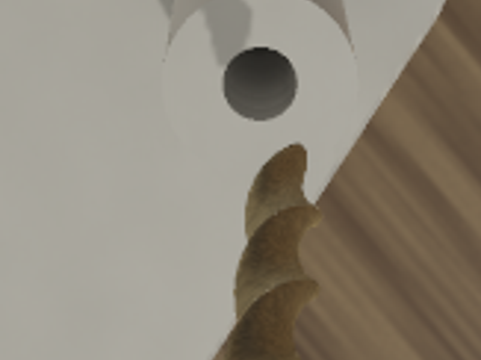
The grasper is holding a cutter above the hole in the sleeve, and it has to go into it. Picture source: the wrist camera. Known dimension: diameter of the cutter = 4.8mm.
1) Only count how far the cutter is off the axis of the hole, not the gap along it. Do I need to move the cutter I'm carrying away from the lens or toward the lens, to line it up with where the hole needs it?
I need to move it toward the lens.
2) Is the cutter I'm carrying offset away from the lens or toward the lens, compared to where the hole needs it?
It's offset away from the lens.
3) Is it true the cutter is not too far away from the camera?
No
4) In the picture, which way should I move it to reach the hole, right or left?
left
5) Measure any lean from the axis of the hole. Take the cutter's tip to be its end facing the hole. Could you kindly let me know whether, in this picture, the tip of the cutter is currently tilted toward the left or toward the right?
The tip is tilted toward the right.
